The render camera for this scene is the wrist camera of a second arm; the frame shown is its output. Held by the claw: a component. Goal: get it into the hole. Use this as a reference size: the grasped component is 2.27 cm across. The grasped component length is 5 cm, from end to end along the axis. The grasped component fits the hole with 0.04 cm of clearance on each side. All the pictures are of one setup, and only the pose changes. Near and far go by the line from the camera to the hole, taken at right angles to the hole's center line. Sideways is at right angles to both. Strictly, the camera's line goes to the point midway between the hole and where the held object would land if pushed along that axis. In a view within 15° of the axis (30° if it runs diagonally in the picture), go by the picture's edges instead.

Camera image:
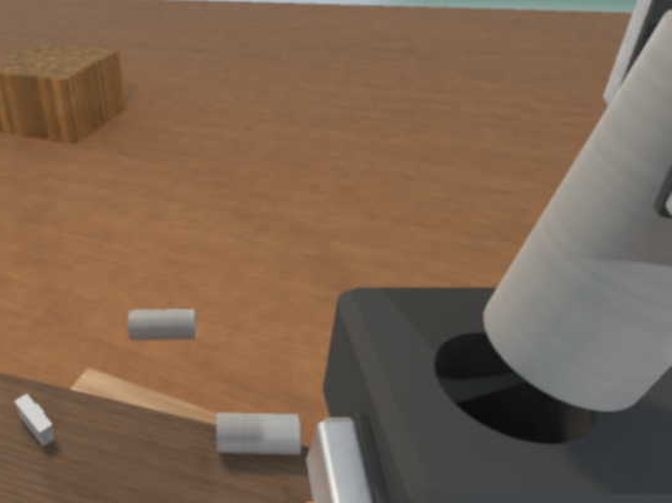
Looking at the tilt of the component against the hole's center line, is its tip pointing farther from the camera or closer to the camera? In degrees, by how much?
Farther, 2°
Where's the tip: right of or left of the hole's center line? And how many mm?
Right, 4.3 mm
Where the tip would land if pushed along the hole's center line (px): (543, 388)
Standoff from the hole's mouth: 9.2 mm

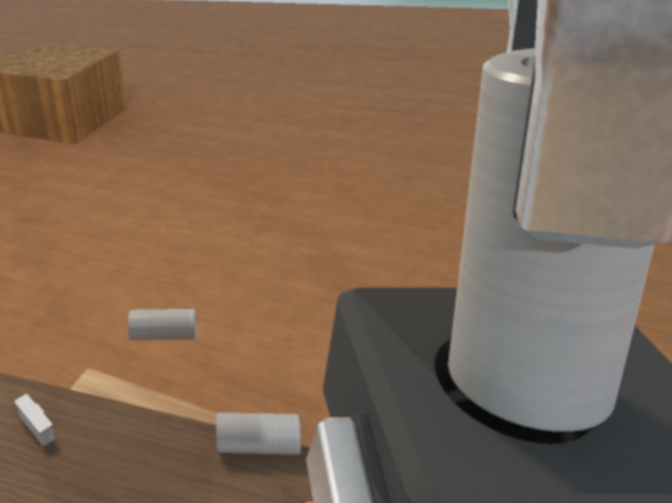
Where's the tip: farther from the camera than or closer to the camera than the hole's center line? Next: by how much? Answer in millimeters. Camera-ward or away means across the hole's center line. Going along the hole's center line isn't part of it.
Closer, 0.7 mm
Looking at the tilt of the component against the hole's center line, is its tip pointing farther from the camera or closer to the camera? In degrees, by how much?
Closer, 3°
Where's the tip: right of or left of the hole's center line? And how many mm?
Right, 1.7 mm
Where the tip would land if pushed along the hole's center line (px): (522, 390)
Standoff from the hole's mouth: 2.9 mm

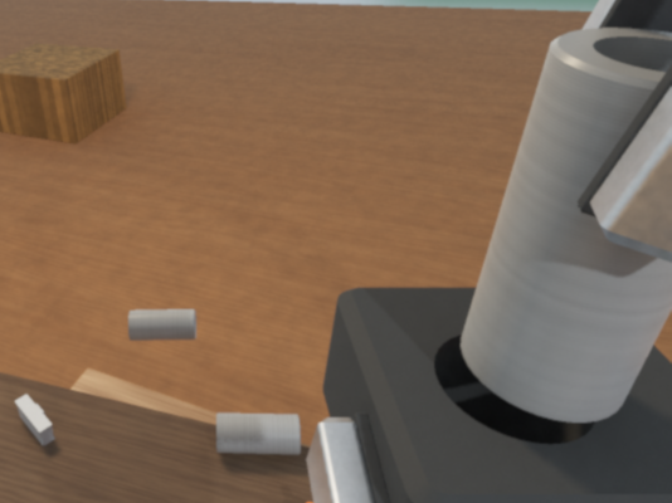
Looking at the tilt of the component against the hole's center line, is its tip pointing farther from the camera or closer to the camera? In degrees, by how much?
Farther, 1°
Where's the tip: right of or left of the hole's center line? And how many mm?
Right, 2.5 mm
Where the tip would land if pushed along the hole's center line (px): (529, 387)
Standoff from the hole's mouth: 5.5 mm

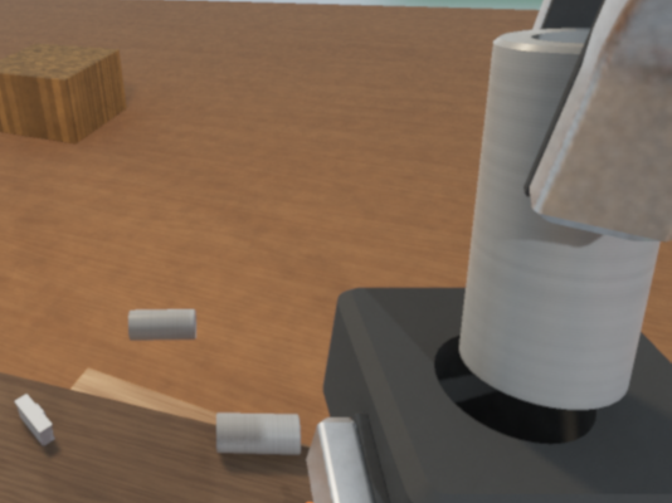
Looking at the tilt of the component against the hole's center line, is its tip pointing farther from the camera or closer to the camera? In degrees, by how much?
Closer, 6°
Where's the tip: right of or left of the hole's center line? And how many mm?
Right, 2.4 mm
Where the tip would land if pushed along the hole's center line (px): (529, 386)
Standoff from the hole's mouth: 5.6 mm

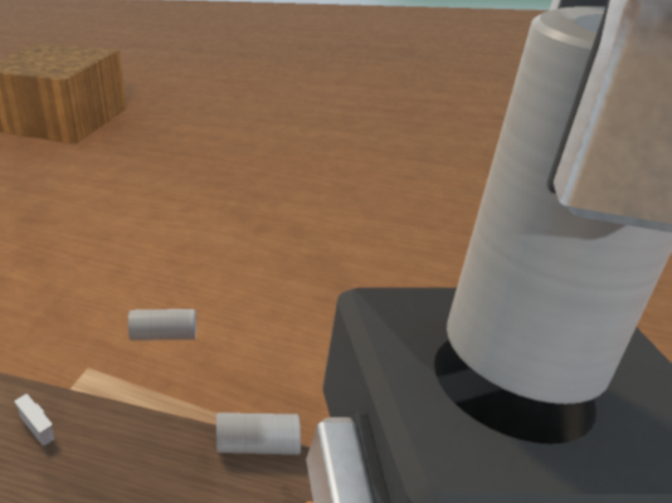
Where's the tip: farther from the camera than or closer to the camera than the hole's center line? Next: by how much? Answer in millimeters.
0.0 mm
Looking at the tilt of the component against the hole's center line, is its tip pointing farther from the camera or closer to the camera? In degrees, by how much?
0°
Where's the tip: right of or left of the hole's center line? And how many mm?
0.0 mm
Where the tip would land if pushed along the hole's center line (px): (511, 382)
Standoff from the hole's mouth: 7.9 mm

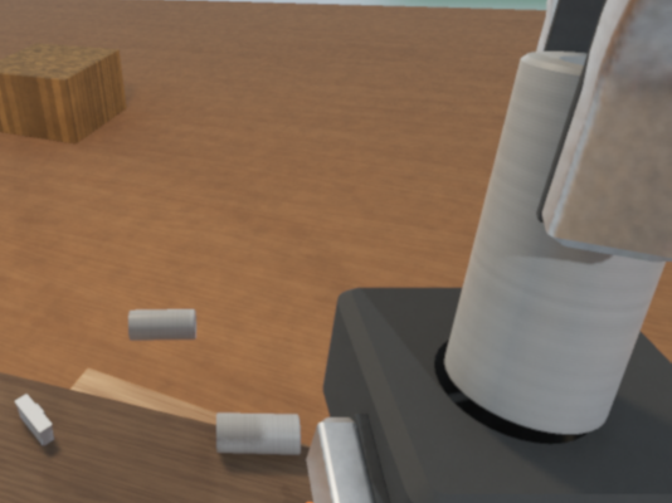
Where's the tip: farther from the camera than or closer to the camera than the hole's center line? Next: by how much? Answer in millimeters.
Closer, 1.6 mm
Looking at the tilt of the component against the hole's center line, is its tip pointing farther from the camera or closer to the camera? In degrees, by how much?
Closer, 9°
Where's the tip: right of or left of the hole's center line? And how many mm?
Right, 1.3 mm
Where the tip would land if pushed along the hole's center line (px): (518, 392)
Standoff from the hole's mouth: 2.4 mm

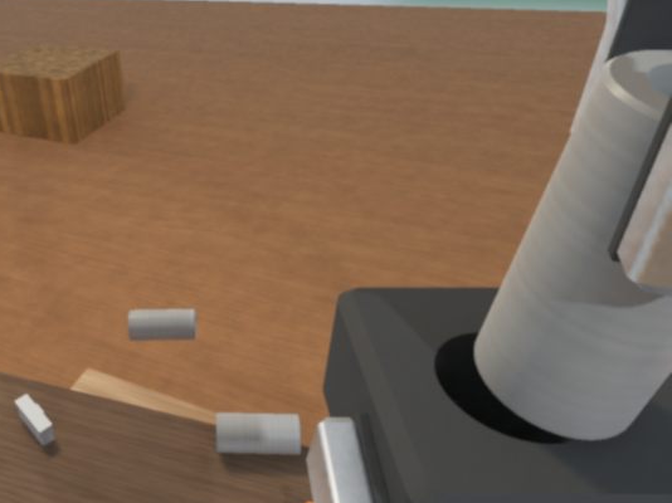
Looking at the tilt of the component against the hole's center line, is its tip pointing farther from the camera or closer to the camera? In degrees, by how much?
Farther, 6°
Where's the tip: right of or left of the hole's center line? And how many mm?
Right, 4.5 mm
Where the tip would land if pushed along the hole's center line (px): (545, 389)
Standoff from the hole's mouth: 3.6 mm

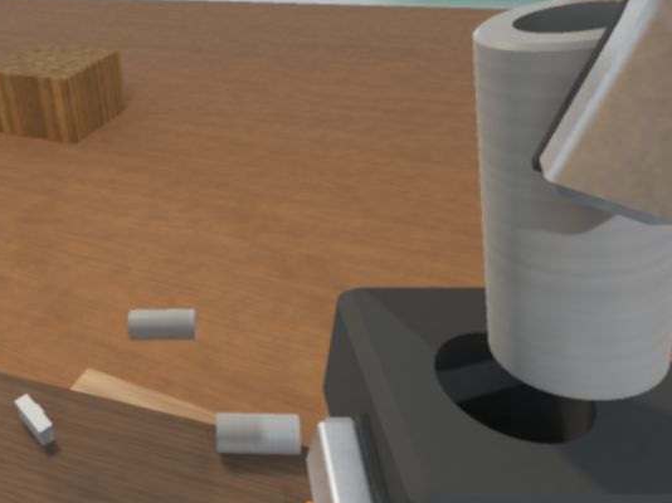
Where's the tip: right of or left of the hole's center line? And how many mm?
Right, 5.6 mm
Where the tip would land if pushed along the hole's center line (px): (552, 394)
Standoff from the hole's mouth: 10.4 mm
